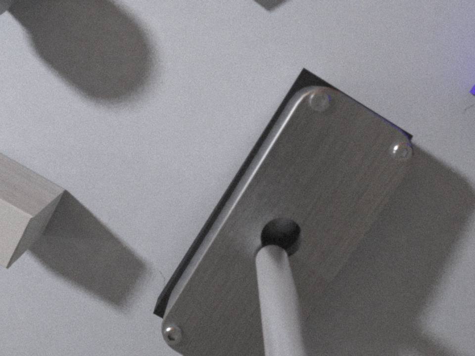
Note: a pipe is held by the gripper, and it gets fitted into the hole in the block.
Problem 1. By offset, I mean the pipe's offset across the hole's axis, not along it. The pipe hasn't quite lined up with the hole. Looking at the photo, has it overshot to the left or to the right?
It has overshot to the left.
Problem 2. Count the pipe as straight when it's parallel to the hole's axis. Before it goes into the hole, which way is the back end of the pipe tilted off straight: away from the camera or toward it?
The back end is tilted 3° away from the camera.
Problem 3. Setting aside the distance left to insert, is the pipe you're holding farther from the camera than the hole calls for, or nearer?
Farther
